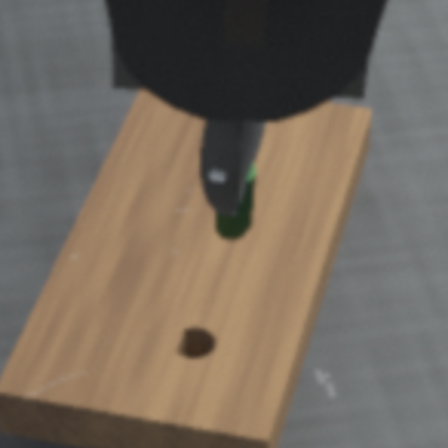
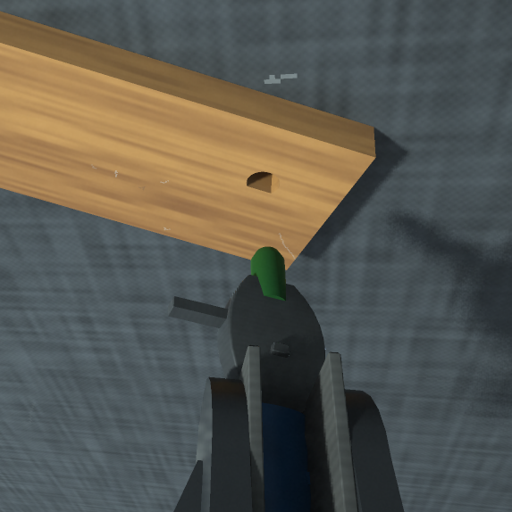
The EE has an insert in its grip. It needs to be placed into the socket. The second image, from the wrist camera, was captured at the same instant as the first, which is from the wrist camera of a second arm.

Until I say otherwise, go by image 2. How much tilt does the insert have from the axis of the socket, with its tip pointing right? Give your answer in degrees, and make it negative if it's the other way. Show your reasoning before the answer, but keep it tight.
Tip at [267, 253]
30 mm back along its center line: [277, 497]
If it were straight, that would be at [252, 498]
The difference has a component of 24.0 px right
At about 10.74 px/mm, that's 24.0 / 10.74 = 2.2 mm
Its back end leans asin(2.2 / 30) = 4° that way, so its tip points left
Answer: -4
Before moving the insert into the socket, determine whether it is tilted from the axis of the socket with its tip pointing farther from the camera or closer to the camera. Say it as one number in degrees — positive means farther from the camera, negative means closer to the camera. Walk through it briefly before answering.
Tip at [267, 253]
30 mm back along its center line: [277, 497]
If it were straight, that would be at [252, 498]
The difference has a component of 3.1 px closer to the camera
At about 3.52 px/mm, that's 3.1 / 3.52 = 0.9 mm
Its back end leans asin(0.9 / 30) = 2° that way, so its tip points farther from the camera
Answer: 2
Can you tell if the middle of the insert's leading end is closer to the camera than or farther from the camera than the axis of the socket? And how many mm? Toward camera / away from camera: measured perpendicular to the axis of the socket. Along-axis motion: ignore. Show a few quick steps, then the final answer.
Image 2: tip at [267, 253], socket at [263, 183]
Image 1: tip at [231, 230], socket at [193, 342]
Let g be the gap along the axis, d the offset away from image 2's camera, and s the offset to the right in image 2
s ≈ 1.1 mm
In image 2 it looks 8.5 mm out along the axis: 0.72 g + 0.69 d - 0.01 s = 8.5
In image 1 it looks 3.7 mm across the axis (right is positive): -1.0 d + 0.08 s = 3.7
Solving: g = 15.3 mm, d = -3.6 mm
Answer: 3.6 mm closer
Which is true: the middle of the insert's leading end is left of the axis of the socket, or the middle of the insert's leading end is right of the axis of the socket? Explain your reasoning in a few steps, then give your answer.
Tip at [267, 253], socket at [263, 183]
Gap along the axis ≈ 15.2 mm
Pushed straight in, it lands at [272, 165]
Its miss has a component of 8.3 px right
Scale that way ≈ 7.44 px/mm
Offset = 8.3 / 7.44 = 1.1 mm
Answer: Right
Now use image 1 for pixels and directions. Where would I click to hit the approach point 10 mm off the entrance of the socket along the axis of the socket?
[192, 267]
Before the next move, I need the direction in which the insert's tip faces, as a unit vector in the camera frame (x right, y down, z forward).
[-0.07, 0.63, 0.77]
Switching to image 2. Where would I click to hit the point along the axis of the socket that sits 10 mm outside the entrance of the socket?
[259, 238]
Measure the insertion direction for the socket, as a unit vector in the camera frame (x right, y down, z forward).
[0.17, -0.79, 0.59]
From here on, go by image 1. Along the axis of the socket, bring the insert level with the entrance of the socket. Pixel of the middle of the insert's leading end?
[231, 347]
